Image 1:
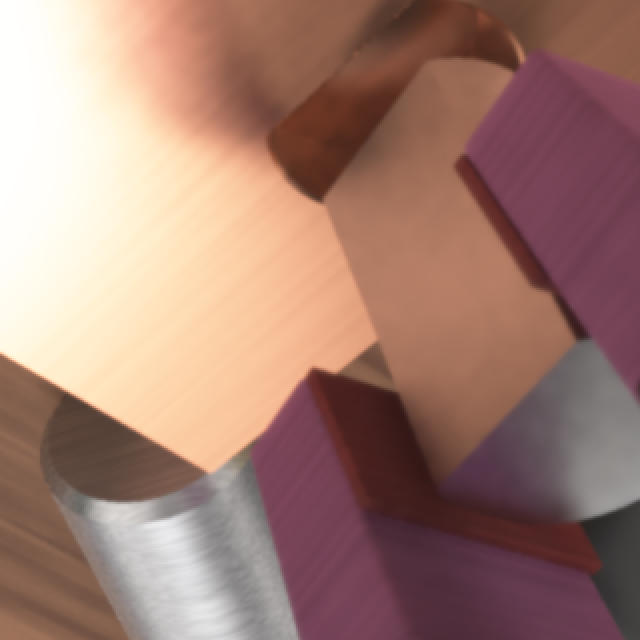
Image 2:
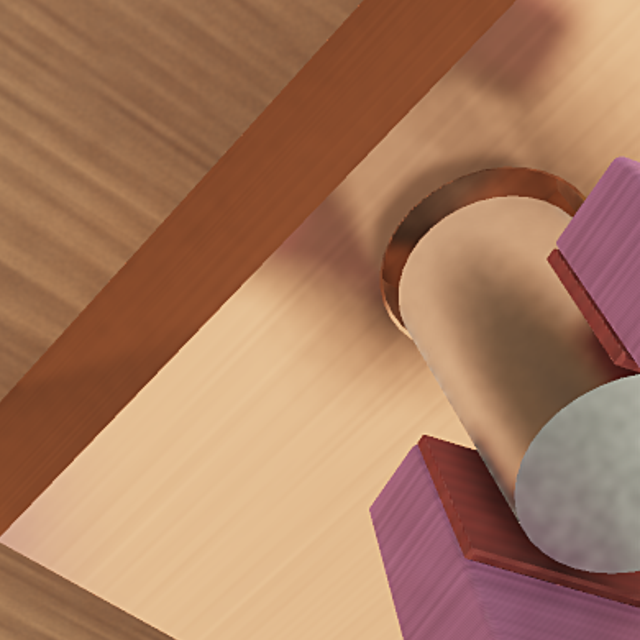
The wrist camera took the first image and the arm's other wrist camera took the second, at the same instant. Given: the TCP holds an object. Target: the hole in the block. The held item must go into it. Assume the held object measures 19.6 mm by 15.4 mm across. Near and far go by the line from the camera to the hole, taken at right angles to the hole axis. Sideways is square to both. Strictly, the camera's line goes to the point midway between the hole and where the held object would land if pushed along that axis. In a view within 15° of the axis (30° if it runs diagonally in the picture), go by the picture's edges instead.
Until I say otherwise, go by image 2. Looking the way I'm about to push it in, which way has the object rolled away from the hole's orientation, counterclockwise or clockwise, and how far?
Counterclockwise, 16°.
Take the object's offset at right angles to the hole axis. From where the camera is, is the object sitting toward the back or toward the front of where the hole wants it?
front
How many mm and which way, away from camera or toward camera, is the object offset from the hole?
1.5 mm toward the camera.
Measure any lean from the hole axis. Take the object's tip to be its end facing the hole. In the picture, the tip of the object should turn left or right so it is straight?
right
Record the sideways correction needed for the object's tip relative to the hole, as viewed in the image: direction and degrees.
Right, 2°
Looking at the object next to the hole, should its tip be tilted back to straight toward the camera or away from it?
Its tip should be tilted back toward the camera.
